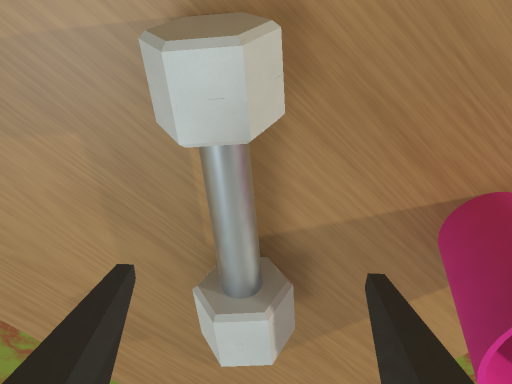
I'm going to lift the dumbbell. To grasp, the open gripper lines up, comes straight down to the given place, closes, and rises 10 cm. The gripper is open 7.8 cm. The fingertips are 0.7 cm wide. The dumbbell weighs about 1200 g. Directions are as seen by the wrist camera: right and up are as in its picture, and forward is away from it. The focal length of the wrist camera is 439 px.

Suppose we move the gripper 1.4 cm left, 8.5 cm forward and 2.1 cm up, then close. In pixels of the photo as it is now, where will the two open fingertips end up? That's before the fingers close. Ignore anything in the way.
[152, 202] and [299, 208]

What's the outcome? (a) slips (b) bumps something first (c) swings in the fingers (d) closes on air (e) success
e
